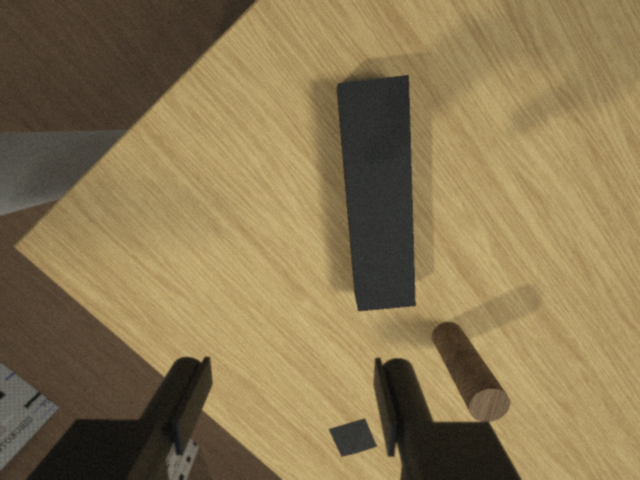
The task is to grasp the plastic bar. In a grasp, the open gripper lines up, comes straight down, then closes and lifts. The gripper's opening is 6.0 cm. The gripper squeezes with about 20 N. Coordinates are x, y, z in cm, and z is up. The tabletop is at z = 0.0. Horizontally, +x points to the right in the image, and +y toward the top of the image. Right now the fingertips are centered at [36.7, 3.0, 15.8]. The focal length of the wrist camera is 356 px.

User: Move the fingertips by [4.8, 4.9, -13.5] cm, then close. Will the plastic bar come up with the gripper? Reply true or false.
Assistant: true

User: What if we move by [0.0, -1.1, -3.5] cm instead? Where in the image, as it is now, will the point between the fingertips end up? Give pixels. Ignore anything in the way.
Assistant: [298, 341]

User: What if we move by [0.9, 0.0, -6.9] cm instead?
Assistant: [319, 288]

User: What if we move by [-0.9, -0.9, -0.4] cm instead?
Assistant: [270, 382]

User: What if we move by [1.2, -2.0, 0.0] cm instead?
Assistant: [324, 412]

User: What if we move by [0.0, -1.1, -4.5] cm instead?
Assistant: [300, 329]

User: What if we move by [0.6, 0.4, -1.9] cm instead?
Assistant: [309, 333]

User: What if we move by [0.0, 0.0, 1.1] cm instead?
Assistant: [290, 390]
